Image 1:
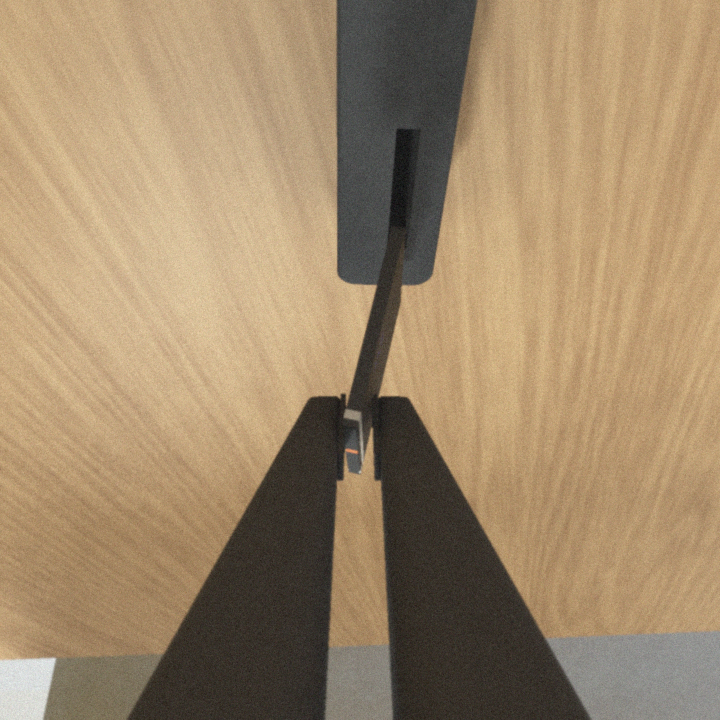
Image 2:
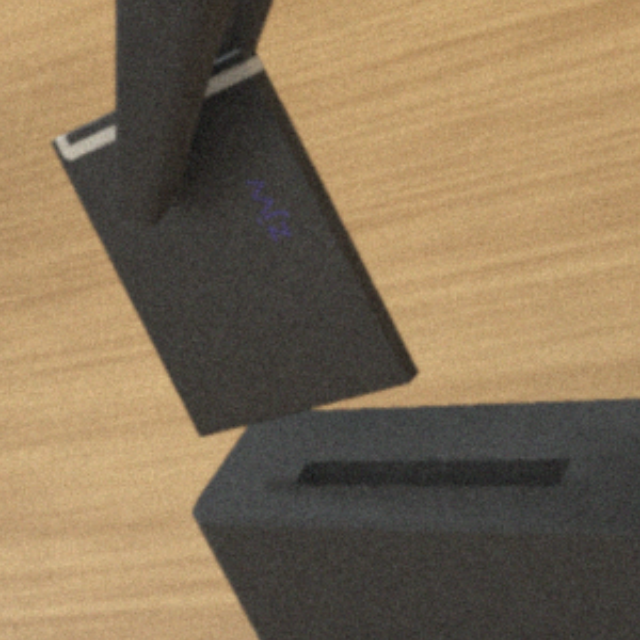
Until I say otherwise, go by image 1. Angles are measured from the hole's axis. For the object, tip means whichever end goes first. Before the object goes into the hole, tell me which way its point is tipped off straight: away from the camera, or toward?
Toward

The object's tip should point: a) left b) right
a

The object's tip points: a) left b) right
b

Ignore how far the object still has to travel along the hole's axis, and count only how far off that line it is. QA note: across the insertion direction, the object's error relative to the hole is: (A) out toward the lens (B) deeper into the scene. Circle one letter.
B

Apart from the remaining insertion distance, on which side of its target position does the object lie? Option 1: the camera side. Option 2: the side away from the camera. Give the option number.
2

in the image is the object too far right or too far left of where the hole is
too far left
